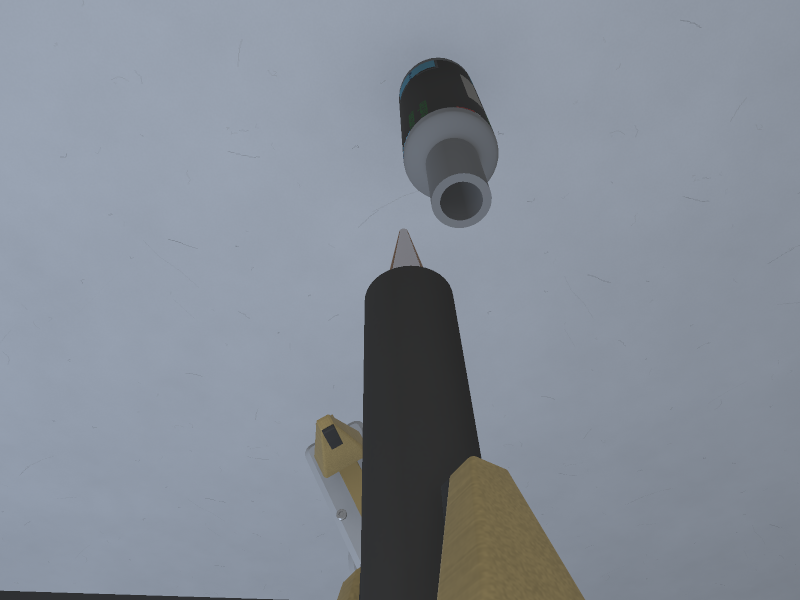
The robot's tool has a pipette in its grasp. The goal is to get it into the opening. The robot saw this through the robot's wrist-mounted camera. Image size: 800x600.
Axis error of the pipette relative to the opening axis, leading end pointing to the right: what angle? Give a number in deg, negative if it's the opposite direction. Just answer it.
-0.3
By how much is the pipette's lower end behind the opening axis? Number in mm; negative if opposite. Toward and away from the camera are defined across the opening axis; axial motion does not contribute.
-8.1
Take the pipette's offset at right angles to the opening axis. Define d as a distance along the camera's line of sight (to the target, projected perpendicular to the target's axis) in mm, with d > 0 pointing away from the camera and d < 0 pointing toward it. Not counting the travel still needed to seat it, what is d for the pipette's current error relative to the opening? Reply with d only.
-8.1
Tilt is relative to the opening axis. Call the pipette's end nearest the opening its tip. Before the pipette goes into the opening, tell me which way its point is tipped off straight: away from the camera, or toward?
Toward
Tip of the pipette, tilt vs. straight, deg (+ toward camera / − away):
3.1°
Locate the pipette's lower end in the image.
x=403, y=232
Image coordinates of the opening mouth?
x=461, y=201
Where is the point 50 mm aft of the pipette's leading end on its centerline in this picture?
x=415, y=385
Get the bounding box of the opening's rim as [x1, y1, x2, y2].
[440, 181, 482, 220]
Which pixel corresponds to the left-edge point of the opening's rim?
x=440, y=205
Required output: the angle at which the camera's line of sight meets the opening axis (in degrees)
27.8°
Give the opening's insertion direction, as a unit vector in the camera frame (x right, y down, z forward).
[-0.02, -0.60, 0.80]
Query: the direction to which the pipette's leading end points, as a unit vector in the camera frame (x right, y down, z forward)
[-0.04, -0.64, 0.77]
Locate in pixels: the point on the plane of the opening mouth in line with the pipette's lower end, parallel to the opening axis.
x=400, y=185
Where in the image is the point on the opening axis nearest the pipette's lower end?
x=473, y=249
